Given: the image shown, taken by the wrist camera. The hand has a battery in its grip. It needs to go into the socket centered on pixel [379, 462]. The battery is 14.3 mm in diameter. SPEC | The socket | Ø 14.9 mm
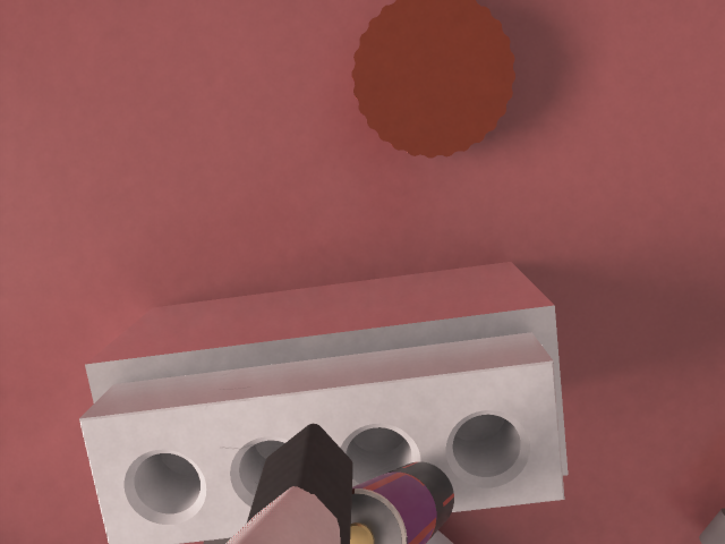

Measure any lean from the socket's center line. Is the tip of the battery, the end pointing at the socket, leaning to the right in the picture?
Yes
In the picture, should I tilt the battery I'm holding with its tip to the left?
Yes
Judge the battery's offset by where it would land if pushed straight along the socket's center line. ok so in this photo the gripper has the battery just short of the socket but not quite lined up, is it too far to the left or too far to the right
too far to the right
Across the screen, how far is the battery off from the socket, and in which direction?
8 mm to the right
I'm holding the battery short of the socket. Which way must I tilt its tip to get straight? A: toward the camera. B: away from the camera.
A
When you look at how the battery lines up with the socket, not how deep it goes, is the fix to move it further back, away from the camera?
No
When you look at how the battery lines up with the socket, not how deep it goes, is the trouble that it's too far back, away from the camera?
Yes
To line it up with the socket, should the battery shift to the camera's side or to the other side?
the camera's side
